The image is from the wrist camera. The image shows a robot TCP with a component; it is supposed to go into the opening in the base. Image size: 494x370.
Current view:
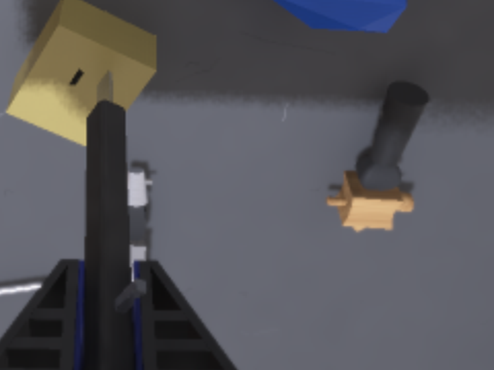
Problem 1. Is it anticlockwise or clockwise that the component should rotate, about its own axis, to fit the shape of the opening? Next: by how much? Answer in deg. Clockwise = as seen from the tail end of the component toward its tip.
anticlockwise, 1°
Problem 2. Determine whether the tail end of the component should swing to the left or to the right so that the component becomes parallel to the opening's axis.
left
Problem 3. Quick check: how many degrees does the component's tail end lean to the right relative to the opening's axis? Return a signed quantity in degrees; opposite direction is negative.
3
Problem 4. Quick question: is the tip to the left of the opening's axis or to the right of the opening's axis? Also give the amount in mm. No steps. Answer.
right, 6.2 mm
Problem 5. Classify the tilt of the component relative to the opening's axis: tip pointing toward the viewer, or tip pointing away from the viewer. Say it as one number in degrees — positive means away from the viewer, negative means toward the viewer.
-1
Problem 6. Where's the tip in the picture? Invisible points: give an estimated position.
(105, 78)
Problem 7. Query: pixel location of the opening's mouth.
(76, 78)
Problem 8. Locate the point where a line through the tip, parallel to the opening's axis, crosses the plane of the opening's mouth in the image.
(105, 77)
